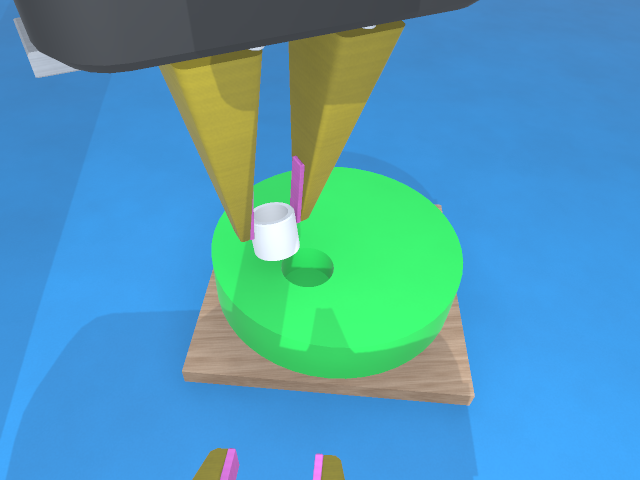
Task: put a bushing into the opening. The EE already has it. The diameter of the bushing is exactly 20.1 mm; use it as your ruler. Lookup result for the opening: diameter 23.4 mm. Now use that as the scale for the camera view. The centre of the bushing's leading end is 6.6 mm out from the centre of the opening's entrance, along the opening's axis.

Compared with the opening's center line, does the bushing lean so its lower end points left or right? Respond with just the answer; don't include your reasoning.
right
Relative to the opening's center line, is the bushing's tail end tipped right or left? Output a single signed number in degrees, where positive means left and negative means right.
+8
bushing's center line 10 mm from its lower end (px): (273, 228)
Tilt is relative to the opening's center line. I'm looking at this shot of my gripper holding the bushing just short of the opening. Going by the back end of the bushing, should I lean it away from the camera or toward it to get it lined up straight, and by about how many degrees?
Toward the camera, 12°
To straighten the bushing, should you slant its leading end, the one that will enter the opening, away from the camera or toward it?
away
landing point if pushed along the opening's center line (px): (277, 257)
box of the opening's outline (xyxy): [281, 248, 333, 287]
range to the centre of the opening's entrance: 21.1 cm
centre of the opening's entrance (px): (307, 266)
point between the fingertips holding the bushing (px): (272, 226)
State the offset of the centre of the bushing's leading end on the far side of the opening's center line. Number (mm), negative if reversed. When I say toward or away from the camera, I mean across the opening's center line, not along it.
+5
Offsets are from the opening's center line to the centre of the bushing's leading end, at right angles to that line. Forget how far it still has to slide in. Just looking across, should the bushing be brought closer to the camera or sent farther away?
closer
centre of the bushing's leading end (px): (277, 247)
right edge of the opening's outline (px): (333, 266)
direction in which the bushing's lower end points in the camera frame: [0.11, 0.84, 0.54]
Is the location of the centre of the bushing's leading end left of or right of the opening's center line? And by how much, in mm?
13 mm left
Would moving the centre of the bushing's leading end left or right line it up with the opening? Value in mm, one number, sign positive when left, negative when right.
-13
